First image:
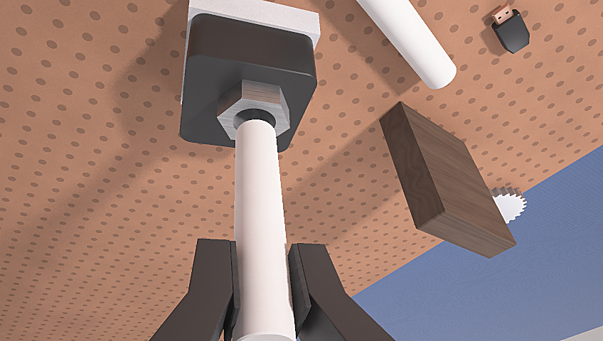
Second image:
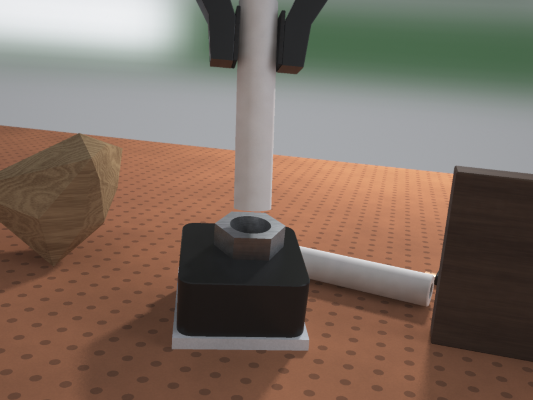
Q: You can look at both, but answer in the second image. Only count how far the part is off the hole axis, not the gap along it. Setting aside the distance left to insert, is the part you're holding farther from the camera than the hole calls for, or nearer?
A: Farther
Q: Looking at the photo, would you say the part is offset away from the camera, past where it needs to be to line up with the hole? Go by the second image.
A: Yes
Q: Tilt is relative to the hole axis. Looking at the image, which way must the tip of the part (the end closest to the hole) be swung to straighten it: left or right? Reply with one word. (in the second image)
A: left
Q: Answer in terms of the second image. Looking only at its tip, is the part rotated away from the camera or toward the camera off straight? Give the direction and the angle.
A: Toward the camera, 14°
